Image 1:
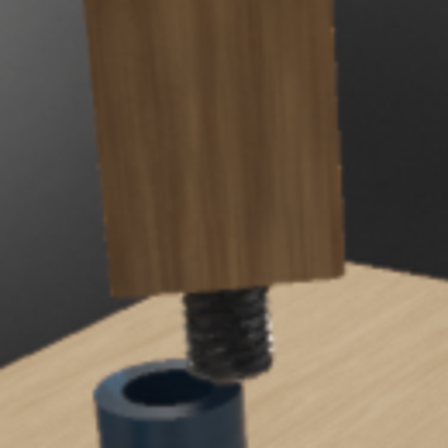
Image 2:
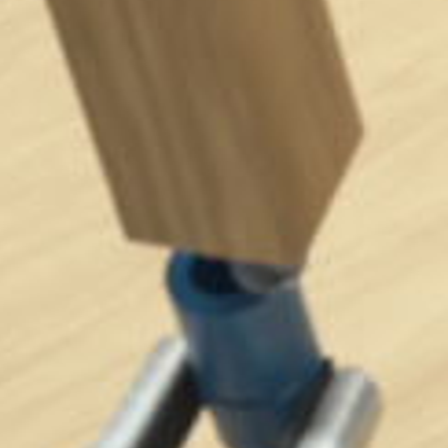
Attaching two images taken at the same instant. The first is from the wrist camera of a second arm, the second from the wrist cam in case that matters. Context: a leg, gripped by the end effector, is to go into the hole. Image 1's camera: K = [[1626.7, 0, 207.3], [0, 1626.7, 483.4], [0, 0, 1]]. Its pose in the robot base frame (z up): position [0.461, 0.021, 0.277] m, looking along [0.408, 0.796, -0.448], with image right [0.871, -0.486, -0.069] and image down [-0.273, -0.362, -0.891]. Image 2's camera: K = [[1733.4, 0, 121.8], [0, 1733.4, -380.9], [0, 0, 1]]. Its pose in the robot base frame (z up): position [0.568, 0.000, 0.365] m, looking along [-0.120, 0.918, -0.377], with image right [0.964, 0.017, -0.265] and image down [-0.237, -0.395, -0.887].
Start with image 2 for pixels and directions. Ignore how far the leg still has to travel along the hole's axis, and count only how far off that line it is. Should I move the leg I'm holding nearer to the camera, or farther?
I should move it farther.

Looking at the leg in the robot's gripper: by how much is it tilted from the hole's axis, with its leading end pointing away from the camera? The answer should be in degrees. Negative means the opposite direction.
0
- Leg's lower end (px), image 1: x=230, y=367
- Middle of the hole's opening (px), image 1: x=168, y=387
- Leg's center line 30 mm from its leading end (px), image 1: x=210, y=98
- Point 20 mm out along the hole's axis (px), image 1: x=152, y=214
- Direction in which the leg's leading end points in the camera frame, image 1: [0.07, 0.89, 0.45]
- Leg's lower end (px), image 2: x=272, y=264
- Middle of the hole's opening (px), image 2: x=226, y=264
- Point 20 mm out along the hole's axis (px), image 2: x=186, y=143
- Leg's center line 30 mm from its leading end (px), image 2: x=212, y=75
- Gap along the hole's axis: 2 mm
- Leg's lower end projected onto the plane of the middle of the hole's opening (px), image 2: x=275, y=275
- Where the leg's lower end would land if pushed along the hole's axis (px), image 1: x=231, y=383

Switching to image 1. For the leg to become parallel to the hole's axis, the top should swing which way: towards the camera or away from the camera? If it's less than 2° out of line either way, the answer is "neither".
neither

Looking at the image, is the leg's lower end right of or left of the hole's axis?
Right

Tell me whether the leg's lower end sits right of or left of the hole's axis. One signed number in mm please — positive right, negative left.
+7
